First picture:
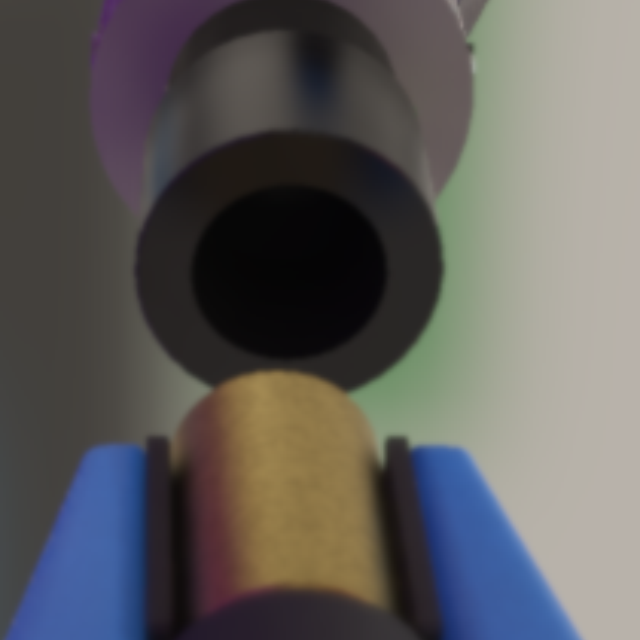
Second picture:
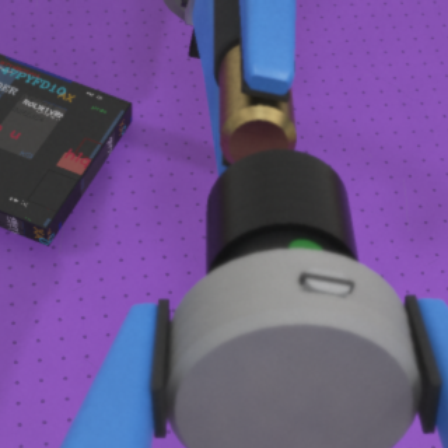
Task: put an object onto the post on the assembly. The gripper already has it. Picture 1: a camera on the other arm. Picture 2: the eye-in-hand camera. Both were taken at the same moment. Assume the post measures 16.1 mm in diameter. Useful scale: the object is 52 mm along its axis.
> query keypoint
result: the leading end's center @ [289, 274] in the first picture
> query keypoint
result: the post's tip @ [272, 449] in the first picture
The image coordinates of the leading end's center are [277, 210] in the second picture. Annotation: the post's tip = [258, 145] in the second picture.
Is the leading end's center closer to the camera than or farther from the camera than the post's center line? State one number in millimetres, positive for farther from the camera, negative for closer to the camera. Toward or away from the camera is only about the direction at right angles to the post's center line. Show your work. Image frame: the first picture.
The first picture: leading end at [289, 274], post at [272, 449]
The second picture: leading end at [277, 210], post at [258, 145]
Let g be the gap along the axis, d the offset away from the first picture's camera, and s the offset to the right in the first picture
s ≈ 2.8 mm
In the first picture it looks 14.9 mm out along the axis: 0.54 g - 0.84 d + 0.01 s = 14.9
In the second picture it looks 2.9 mm across the axis (right is positive): -0.91 d + 0.41 s = 2.9
Solving: g = 24.5 mm, d = -1.9 mm
=> -1.9

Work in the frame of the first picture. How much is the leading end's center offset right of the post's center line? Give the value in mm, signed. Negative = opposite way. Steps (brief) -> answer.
Leading end at [289, 274], post at [272, 449]
Gap along the axis ≈ 24.4 mm
Pushed straight on, it lands at [306, 424]
Its miss has a component of 35.8 px right
Scale that way ≈ 12.99 px/mm
Offset = 35.8 / 12.99 = 2.8 mm
=> 2.8
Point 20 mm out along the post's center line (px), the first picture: [261, 322]
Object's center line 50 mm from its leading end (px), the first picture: [278, 54]
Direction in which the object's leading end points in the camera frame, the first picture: [-0.03, 0.57, -0.82]
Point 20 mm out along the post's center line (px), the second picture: [261, 204]
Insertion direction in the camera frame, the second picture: [-0.01, -0.73, 0.68]
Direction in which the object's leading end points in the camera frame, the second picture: [-0.01, -0.71, 0.70]
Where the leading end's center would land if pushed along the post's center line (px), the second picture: [272, 137]

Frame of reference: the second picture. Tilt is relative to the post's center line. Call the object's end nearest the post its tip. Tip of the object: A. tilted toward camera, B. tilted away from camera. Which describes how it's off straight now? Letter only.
B

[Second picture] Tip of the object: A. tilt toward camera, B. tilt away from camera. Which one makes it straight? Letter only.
A
